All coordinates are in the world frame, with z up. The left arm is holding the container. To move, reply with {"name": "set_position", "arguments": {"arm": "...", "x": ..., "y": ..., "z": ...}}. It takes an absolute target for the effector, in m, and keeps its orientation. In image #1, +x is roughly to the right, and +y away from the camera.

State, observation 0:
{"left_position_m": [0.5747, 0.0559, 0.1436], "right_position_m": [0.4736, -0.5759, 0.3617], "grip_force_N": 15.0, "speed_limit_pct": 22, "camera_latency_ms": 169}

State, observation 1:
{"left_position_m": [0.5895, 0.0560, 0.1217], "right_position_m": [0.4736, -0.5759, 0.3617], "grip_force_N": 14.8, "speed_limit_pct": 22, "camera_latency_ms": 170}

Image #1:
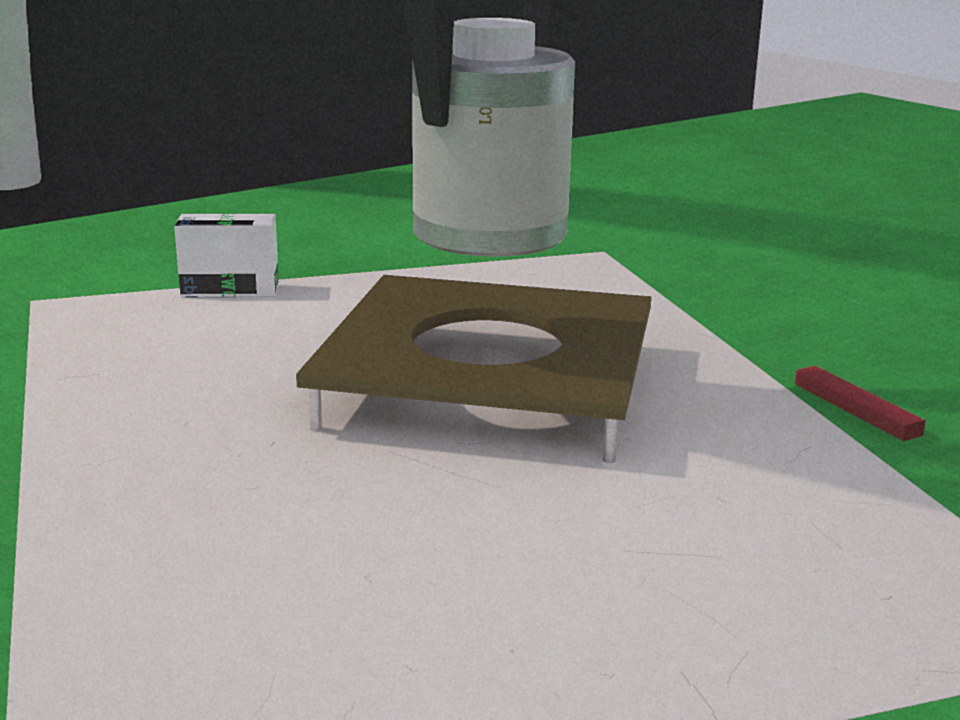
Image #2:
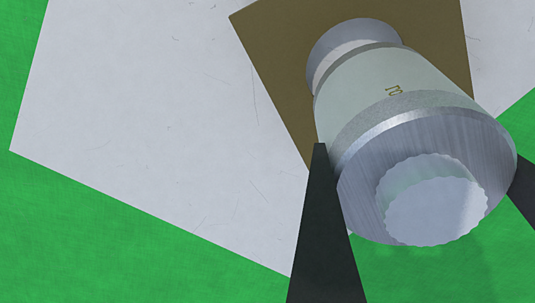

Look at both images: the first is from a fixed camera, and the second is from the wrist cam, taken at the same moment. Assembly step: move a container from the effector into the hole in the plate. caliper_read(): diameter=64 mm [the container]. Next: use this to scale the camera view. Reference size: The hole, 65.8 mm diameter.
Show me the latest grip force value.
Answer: 14.8 N
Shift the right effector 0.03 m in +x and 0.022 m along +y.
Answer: {"name": "set_position", "arguments": {"arm": "right", "x": 0.5036, "y": -0.5539, "z": 0.3617}}
